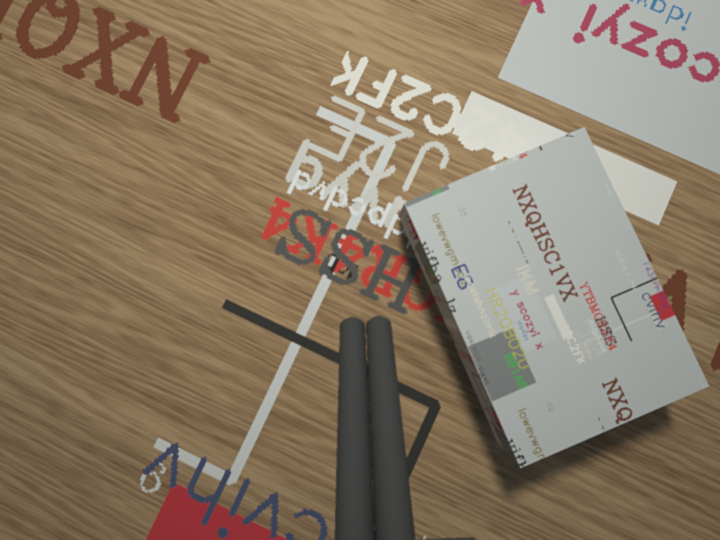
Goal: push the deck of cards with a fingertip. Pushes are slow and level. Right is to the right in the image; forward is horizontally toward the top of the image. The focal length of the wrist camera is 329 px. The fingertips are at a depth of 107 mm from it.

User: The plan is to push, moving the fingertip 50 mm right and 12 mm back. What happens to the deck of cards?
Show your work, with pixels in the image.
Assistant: The push goes from (365, 330) to (520, 367).
In the image, it goes mostly right.
The center of mass is at (538, 292).
The push's line passes below the center of mass.
Pushing right, below the center of mass, turns it counterclockwise.
Answer: It slides, and turns counterclockwise by about 25° (seen from above).

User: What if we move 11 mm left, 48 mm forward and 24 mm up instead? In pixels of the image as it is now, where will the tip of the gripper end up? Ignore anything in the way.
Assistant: (325, 156)
